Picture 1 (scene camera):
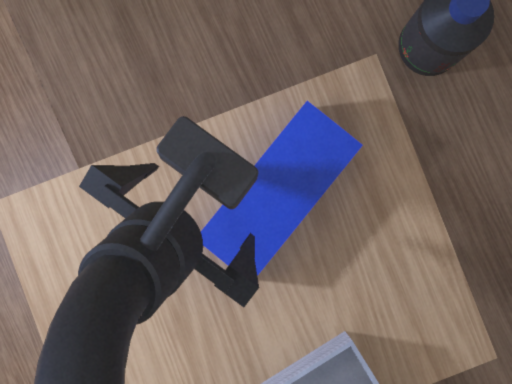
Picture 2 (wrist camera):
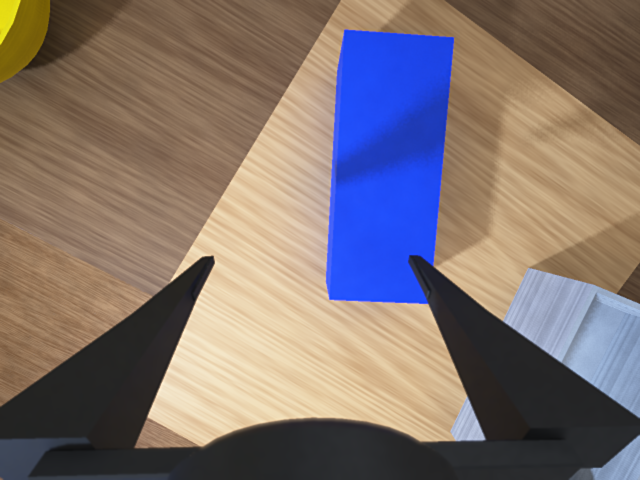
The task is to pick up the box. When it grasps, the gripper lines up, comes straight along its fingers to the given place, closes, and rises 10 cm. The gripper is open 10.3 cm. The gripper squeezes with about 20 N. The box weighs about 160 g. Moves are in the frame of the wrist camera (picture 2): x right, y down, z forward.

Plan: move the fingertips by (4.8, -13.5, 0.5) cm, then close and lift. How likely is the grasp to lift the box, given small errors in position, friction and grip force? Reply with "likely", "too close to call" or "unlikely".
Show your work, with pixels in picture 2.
Open fingertips: (305, 10) and (492, 13)
Their height above the table: 7.6 cm
Way in: clear.
Between the pads: nothing. They close 5.2 cm to the side of it.
Answer: unlikely

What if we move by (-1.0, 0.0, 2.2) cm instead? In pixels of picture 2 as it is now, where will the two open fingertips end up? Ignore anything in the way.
(212, 256) and (381, 255)

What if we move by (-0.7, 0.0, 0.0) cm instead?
(201, 259) and (395, 258)

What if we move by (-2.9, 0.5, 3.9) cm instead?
(192, 262) and (347, 262)

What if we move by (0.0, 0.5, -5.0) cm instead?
(161, 281) and (451, 279)
